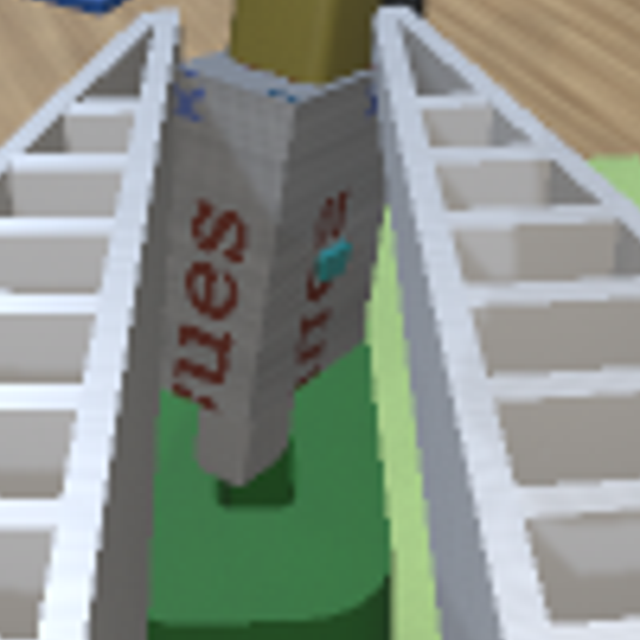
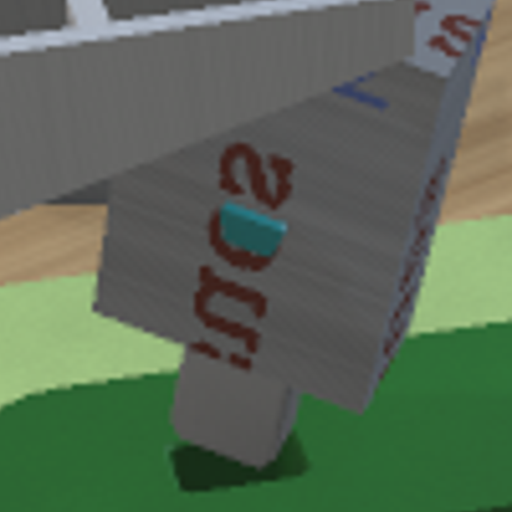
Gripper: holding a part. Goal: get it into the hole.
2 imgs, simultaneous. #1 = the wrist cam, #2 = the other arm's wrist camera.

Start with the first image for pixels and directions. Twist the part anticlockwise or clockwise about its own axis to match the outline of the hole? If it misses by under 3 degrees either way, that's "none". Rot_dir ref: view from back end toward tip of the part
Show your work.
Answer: Across its tip, its midline runs from [218, 454] to [260, 472]
Matched to the hole, that would run from [214, 460] to [264, 465]
So it's rolled about 32° clockwise
So: Anticlockwise
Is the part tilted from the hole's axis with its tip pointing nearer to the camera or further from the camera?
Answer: Nearer
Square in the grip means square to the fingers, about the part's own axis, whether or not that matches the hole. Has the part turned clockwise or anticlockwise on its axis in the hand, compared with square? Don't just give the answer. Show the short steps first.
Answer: Across its tip, its midline runs from [218, 454] to [260, 472]
Square in the fingers, that would run from [214, 460] to [264, 466]
So it's rolled about 31° clockwise
So: Clockwise
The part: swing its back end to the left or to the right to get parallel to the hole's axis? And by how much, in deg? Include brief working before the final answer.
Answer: Tip at [239, 463]
50 mm back along its center line: [299, 56]
If it were straight, that would be at [205, 87]
The difference has a component of 98.9 px to the right
At about 9.87 px/mm, that's 98.9 / 9.87 = 10.0 mm
Its back end leans asin(10.0 / 50) = 12° that way, so its tip points to the left
So: Left, 12 degrees
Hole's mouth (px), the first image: [256, 470]
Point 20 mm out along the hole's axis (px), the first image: [244, 338]
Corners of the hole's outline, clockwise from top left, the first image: [220, 438], [290, 435], [293, 504], [219, 507]
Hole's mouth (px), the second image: [236, 458]
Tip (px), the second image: [229, 435]
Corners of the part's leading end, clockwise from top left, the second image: [198, 402], [282, 434], [262, 469], [176, 436]
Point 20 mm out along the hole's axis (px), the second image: [221, 269]
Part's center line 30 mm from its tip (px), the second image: [283, 176]
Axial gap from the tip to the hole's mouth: 1.4 mm
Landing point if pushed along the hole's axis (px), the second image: [230, 448]
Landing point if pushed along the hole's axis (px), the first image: [240, 471]
